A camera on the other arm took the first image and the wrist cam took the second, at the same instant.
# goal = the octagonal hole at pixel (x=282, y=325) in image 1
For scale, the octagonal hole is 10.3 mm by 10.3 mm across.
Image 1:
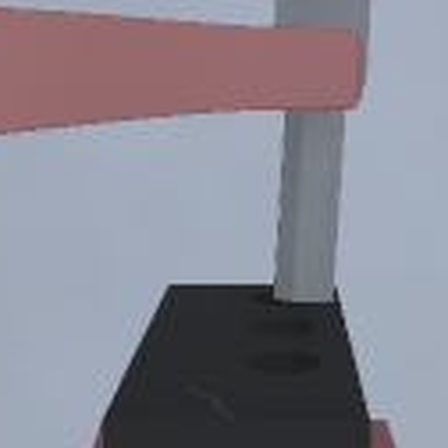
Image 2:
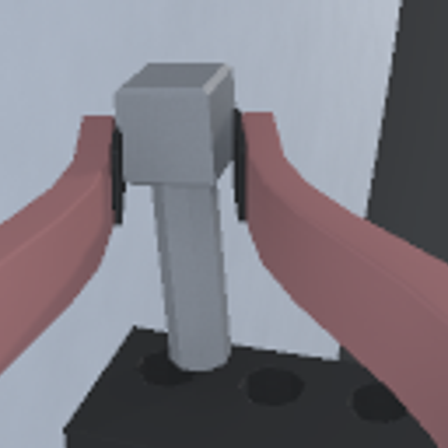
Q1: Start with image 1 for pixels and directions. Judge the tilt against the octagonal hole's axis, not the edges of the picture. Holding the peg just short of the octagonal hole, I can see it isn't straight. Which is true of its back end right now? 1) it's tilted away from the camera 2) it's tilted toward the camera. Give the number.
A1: 1
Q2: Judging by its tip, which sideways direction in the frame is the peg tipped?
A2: Left
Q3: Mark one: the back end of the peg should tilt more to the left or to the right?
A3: left
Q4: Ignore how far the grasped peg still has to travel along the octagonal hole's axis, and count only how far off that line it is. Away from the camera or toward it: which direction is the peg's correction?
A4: Toward the camera.
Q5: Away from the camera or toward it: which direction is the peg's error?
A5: Away from the camera.
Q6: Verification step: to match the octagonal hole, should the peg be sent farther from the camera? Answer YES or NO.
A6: NO
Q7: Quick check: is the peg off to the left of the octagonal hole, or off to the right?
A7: It's off to the right.
